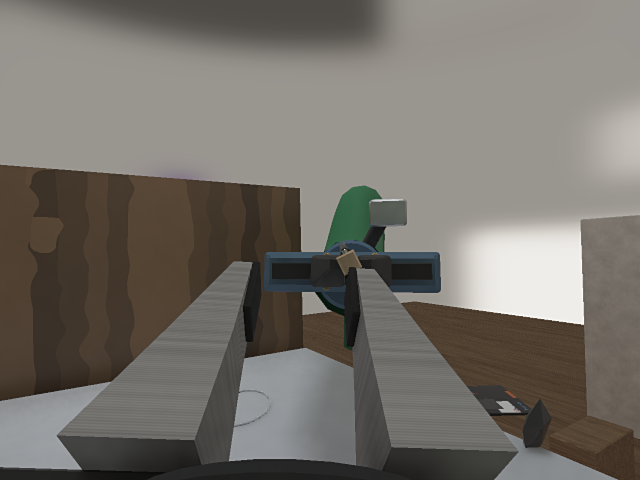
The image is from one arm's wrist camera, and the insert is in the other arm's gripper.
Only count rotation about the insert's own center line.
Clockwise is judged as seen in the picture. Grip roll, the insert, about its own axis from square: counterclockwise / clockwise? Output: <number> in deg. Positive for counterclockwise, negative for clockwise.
26
